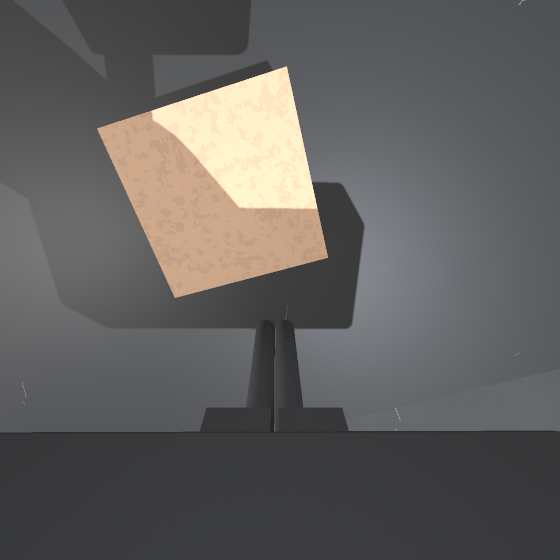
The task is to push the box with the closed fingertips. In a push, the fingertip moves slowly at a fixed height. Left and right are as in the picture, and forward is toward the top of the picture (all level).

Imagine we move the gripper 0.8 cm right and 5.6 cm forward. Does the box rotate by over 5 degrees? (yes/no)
yes
